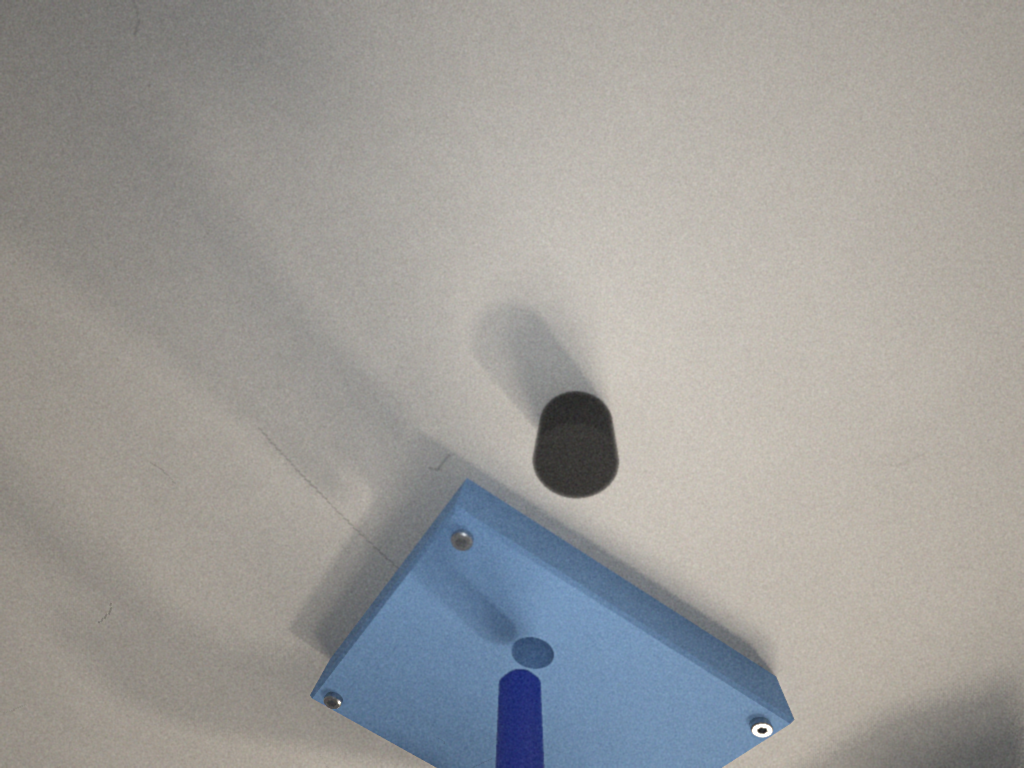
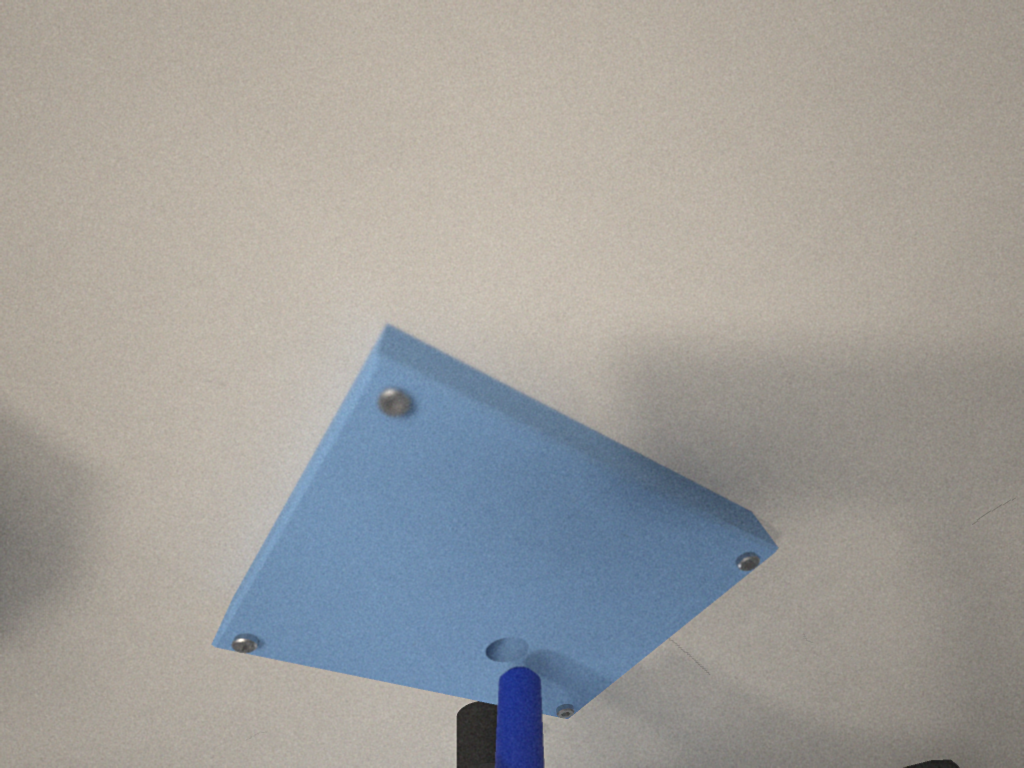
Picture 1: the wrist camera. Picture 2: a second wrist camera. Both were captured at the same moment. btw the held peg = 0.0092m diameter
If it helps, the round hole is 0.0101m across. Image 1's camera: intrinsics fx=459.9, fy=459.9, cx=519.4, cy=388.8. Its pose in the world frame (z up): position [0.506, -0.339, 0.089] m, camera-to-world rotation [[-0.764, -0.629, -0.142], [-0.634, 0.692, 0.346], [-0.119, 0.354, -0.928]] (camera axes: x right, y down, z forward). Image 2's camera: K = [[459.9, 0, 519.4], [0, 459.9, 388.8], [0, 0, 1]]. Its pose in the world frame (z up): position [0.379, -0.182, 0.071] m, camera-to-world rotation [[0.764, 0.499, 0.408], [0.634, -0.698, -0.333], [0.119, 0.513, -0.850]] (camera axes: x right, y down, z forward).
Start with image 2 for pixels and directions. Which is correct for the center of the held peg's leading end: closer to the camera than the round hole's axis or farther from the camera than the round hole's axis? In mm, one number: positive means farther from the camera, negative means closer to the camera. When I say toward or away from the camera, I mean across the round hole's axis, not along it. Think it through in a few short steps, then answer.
Image 2: tip at [519, 675], round hole at [507, 650]
Image 1: tip at [519, 677], round hole at [532, 653]
Let g be the gap along the axis, d the offset away from image 2's camera, and s the offset to the right in image 2
s ≈ 2.3 mm
In image 2 it looks 5.2 mm out along the axis: 0.87 g + 0.49 d - 0.01 s = 5.2
In image 1 it looks 5.1 mm out along the axis: 0.78 g - 0.63 d + 0.07 s = 5.1
Solving: g = 6.1 mm, d = -0.2 mm
Final answer: -0.2
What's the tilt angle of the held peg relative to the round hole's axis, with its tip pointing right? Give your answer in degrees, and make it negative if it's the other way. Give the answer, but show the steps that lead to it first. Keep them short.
Tip at [519, 675]
10 mm back along its center line: [519, 725]
If it were straight, that would be at [525, 727]
The difference has a component of 5.7 px left
At about 4.99 px/mm, that's 5.7 / 4.99 = 1.1 mm
Its tail end leans asin(1.1 / 10) = 6° that way, so its tip points right
Final answer: 6
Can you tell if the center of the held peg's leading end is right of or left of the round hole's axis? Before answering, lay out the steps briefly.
Tip at [519, 675], round hole at [507, 650]
Gap along the axis ≈ 6.1 mm
Pushed straight in, it lands at [516, 647]
Its miss has a component of 9.8 px right
Scale that way ≈ 4.34 px/mm
Offset = 9.8 / 4.34 = 2.3 mm
Final answer: Right
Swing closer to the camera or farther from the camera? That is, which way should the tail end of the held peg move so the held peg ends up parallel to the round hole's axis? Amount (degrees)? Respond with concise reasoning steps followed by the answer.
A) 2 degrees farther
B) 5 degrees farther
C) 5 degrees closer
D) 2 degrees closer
Tip at [519, 675]
10 mm back along its center line: [519, 725]
If it were straight, that would be at [525, 727]
The difference has a component of 2.2 px closer to the camera
At about 2.35 px/mm, that's 2.2 / 2.35 = 0.9 mm
Its tail end leans asin(0.9 / 10) = 5° that way, so its tip points farther from the camera
Final answer: B
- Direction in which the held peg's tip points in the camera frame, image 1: [0.00, -0.44, 0.90]
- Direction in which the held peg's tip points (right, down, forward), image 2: [0.00, -0.44, 0.90]
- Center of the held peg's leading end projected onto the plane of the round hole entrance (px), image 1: [523, 653]
